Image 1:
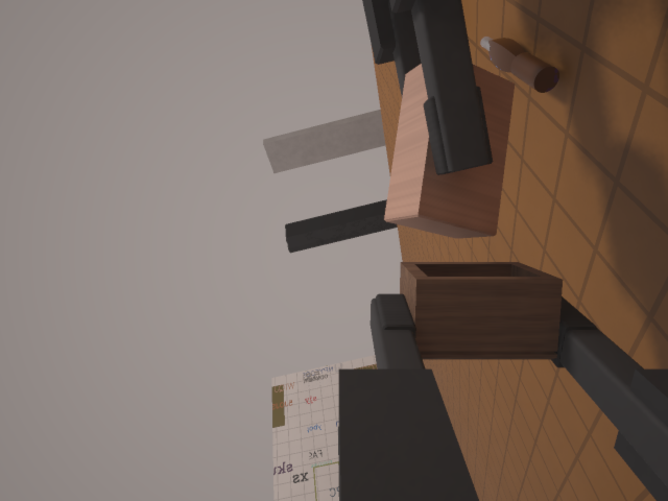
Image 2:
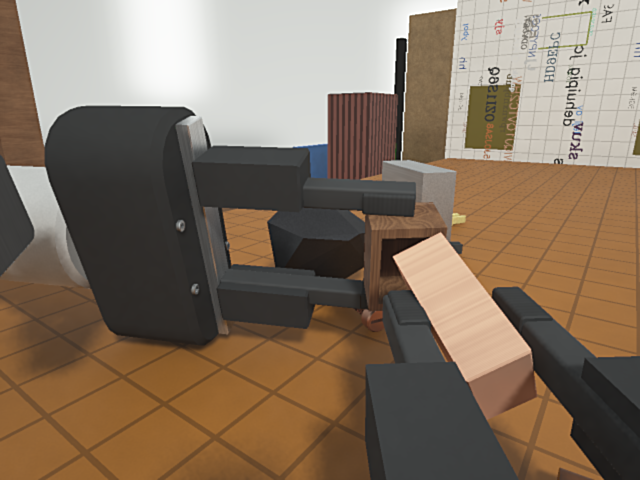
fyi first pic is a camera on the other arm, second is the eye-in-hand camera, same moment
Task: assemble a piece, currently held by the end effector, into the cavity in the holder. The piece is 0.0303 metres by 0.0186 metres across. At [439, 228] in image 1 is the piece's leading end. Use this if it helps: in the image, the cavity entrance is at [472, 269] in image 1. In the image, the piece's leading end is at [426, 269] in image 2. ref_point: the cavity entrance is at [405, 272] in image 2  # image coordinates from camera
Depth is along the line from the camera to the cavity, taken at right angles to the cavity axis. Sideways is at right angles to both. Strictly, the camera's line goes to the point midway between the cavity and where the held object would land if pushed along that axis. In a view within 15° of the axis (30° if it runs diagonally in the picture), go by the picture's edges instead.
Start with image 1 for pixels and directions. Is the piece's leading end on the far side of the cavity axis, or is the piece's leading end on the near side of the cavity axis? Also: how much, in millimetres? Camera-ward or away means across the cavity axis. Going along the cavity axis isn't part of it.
Far side, 1.6 mm
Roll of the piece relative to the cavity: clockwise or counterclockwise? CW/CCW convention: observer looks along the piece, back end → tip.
Counterclockwise
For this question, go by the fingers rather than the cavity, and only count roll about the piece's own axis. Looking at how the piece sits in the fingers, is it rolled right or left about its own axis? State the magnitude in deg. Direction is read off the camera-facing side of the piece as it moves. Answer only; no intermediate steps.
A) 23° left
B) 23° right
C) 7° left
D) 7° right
B
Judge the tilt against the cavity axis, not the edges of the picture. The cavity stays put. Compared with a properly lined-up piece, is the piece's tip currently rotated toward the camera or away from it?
The tip is rotated 15° toward the camera.
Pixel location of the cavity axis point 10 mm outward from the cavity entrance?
[474, 238]
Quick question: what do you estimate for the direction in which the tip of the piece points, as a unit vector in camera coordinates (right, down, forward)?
[-0.16, 0.98, -0.09]
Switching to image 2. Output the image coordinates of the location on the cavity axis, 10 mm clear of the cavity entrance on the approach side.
[410, 286]
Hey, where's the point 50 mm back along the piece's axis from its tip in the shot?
[502, 386]
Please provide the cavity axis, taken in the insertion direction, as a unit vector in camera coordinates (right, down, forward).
[-0.01, -0.51, 0.86]
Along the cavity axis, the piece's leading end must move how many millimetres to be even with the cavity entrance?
12.5 mm
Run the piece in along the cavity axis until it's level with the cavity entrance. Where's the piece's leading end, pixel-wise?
[418, 251]
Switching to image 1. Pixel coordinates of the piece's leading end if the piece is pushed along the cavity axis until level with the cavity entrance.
[437, 267]
